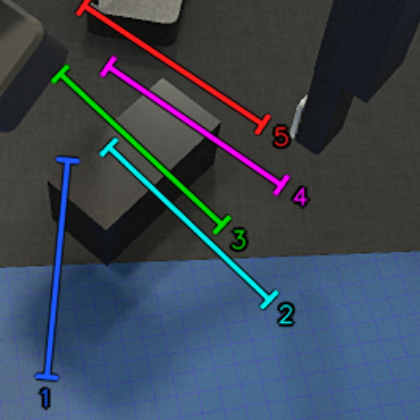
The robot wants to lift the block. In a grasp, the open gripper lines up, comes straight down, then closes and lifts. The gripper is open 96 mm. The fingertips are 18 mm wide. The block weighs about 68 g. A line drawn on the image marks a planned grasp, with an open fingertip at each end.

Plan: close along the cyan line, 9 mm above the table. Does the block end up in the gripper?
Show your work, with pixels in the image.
Open fingertips: (108, 147) and (269, 299)
Way in: clear.
The fingers overlap it by 25 mm from their tips.
Width at the pads: 32 mm
Once gripped, the pads press on it head-on.
Weight: about 68 g
Center of mass: (135, 171), 3 mm horizontally from the middle of where it's gripped
The pads can hold that.
Answer: Yes
